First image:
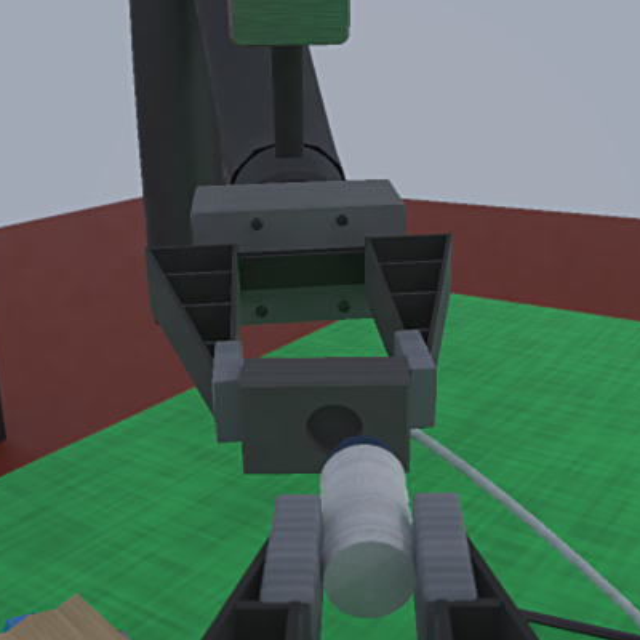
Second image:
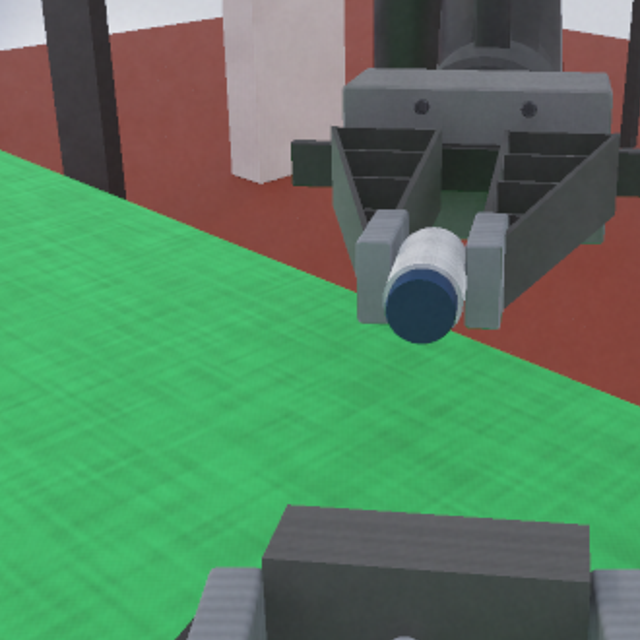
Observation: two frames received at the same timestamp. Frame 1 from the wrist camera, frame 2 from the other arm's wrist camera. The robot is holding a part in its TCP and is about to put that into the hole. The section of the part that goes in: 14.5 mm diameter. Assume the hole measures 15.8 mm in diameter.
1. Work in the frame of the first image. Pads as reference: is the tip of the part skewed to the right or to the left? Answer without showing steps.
left

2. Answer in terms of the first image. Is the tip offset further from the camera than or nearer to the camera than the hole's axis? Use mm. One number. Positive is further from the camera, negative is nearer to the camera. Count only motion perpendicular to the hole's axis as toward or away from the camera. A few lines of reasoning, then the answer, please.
The first image: tip at (361, 465), hole at (334, 430)
The second image: tip at (420, 312), hole at (420, 589)
Let g be the gap along the axis, d the offset away from the first image's camera, and s the offset to the right in the first image
s ≈ 6.5 mm
In the first image it looks 6.7 mm out along the axis: 0.49 g + 0.87 d - 0.02 s = 6.7
In the second image it looks 52.4 mm out along the axis: 0.58 g - 0.8 d - 0.19 s = 52.4
Solving: g = 58.1 mm, d = -24.9 mm
Answer: -24.9

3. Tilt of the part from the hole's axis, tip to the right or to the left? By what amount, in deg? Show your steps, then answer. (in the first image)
Tip at (361, 465)
30 mm back along its center line: (368, 561)
If it were straight, that would be at (361, 561)
The difference has a component of 6.7 px to the right
At about 5.95 px/mm, that's 6.7 / 5.95 = 1.1 mm
Its tail end leans asin(1.1 / 30) = 2° that way, so its tip points to the left
Answer: 2° left

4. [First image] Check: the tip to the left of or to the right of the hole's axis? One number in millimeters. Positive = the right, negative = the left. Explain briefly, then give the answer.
Tip at (361, 465), hole at (334, 430)
Gap along the axis ≈ 58.2 mm
Pushed straight in, it lands at (361, 345)
Its miss has a component of 24.6 px to the right
Scale that way ≈ 3.77 px/mm
Offset = 24.6 / 3.77 = 6.5 mm
Answer: 6.5
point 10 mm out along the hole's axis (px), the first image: (333, 449)
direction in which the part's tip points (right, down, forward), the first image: [-0.04, -0.33, 0.94]
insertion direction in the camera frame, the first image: [0.00, -0.34, 0.94]
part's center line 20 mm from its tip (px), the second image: (428, 280)
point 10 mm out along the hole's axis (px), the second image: (428, 554)
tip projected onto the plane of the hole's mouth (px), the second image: (370, 444)

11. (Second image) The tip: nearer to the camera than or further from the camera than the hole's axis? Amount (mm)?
22.2 mm nearer

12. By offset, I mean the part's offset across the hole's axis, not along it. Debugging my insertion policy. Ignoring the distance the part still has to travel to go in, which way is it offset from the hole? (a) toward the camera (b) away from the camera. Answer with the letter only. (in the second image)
a
